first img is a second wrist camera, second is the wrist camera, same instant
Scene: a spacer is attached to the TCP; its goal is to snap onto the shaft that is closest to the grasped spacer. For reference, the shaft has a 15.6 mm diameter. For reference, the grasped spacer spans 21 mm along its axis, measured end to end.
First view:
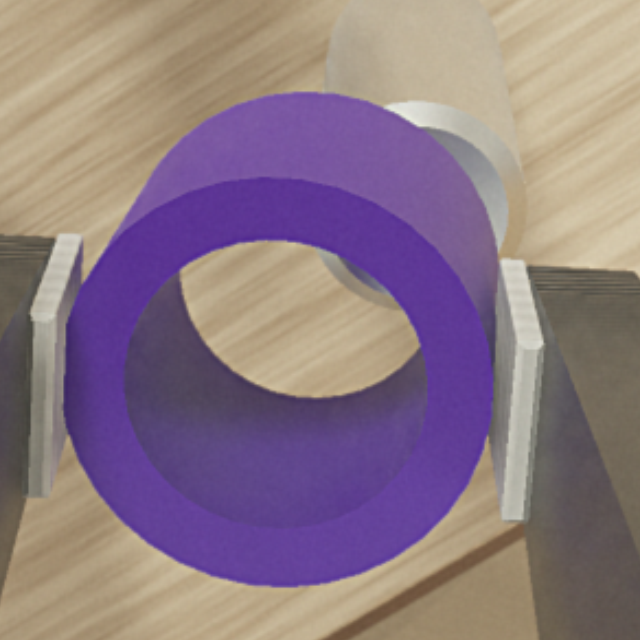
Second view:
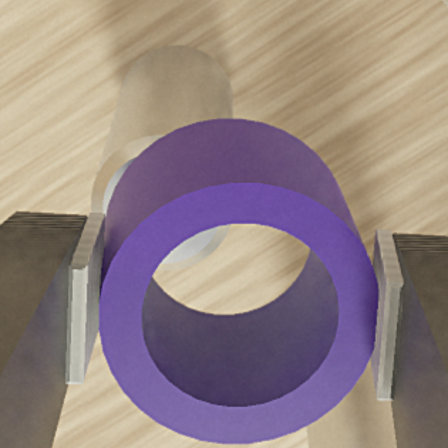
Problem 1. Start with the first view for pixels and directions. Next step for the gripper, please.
Tilt the spacer's tail end 3.3° right, pivoting on its leading end. Move the spacer 6.9 mm right and 1.0 mm to the near side. Then slide it straight on.
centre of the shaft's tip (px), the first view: (416, 213)
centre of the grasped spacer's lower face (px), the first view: (311, 273)
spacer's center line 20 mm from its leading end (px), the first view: (277, 380)
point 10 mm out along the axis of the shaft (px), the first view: (417, 258)
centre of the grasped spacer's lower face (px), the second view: (227, 234)
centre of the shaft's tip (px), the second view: (162, 207)
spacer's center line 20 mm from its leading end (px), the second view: (240, 312)
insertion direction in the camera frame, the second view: [-0.06, -0.25, 0.97]
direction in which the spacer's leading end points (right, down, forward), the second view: [-0.12, -0.26, 0.96]
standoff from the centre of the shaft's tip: 11.0 mm
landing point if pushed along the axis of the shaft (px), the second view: (227, 201)
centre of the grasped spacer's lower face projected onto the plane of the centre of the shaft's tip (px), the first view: (317, 222)
